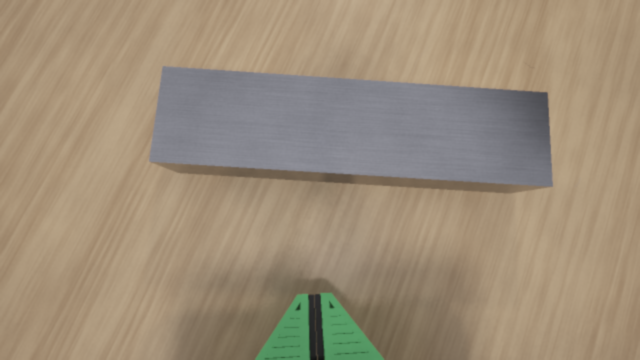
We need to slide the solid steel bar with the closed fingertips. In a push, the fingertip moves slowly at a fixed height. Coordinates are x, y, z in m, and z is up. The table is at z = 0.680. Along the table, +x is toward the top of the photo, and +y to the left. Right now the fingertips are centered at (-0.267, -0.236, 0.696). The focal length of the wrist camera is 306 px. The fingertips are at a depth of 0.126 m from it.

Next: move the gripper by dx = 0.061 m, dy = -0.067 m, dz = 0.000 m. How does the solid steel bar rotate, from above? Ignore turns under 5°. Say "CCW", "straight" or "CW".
CCW

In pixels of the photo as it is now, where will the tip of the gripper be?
(464, 155)

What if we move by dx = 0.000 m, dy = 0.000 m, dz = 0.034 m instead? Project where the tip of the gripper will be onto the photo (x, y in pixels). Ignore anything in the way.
(315, 328)

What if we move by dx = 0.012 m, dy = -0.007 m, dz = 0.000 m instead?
(331, 270)

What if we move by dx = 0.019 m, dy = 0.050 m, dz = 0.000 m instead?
(195, 253)

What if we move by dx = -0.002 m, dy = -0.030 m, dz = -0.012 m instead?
(380, 298)

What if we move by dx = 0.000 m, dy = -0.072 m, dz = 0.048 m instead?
(590, 342)
